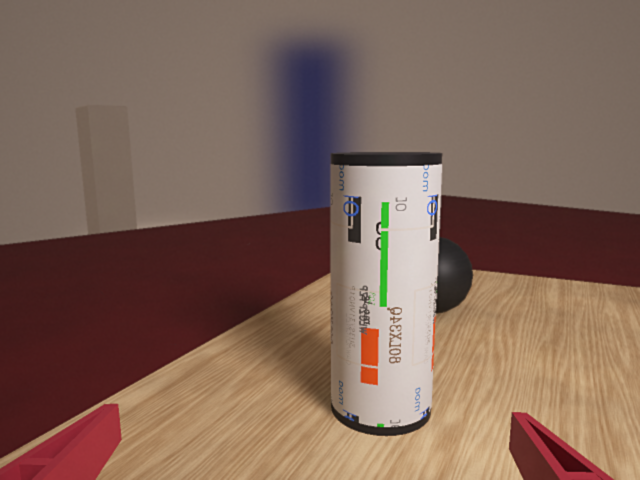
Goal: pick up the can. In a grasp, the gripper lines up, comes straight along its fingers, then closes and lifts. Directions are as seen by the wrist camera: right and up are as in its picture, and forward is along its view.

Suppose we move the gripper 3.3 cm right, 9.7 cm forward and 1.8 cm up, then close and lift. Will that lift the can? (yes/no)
no
